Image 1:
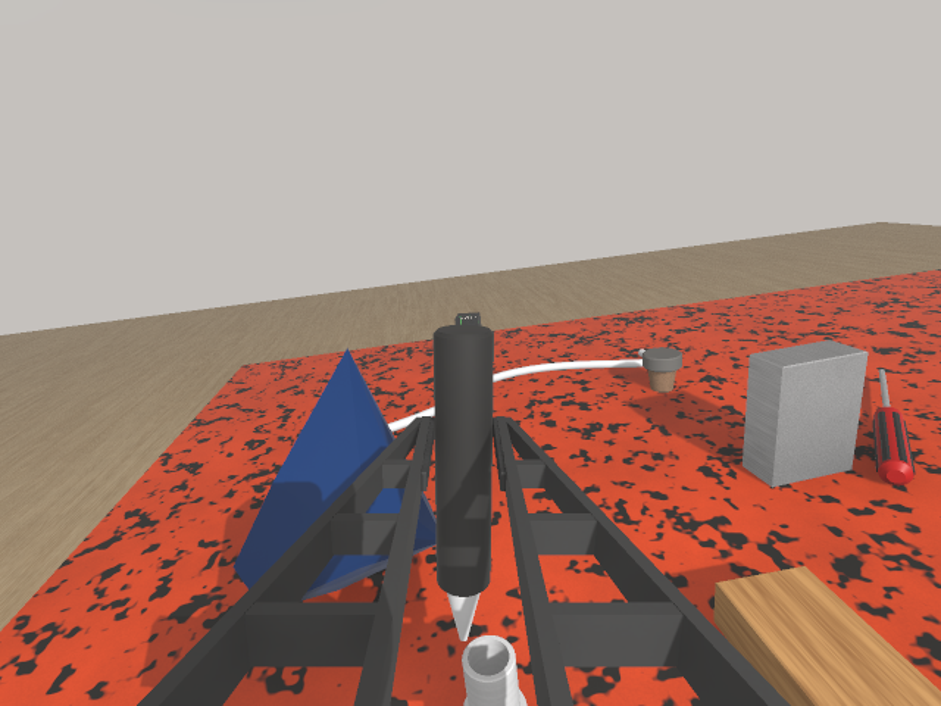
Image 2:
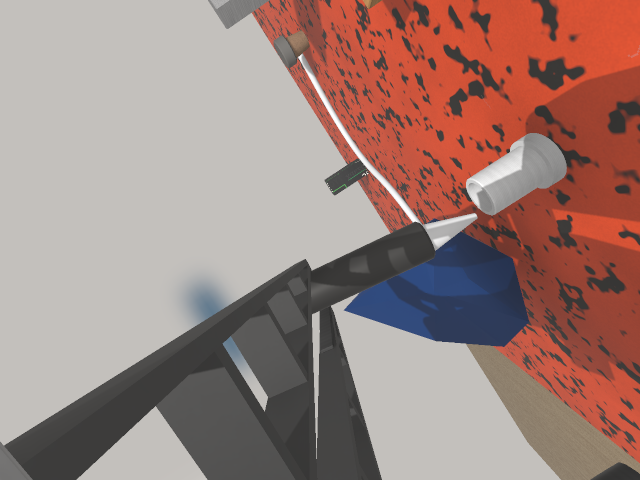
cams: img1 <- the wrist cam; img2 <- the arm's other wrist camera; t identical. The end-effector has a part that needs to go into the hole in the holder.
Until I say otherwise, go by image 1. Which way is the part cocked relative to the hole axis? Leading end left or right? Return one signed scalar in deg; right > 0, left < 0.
-7

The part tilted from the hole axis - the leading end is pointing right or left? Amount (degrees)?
Left, 7°

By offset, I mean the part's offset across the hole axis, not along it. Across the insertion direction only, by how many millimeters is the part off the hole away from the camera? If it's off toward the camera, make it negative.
+5 mm

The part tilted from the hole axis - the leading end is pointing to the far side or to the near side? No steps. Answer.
Near side

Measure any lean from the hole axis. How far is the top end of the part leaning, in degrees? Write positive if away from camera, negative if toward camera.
+4°
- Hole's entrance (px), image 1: [488, 656]
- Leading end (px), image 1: [463, 638]
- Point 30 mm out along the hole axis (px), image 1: [478, 574]
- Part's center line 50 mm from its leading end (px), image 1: [463, 488]
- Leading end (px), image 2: [475, 215]
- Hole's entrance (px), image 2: [479, 197]
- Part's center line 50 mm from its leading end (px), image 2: [356, 271]
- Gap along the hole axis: 2 mm
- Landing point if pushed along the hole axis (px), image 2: [481, 212]
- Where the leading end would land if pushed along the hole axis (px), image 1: [464, 644]
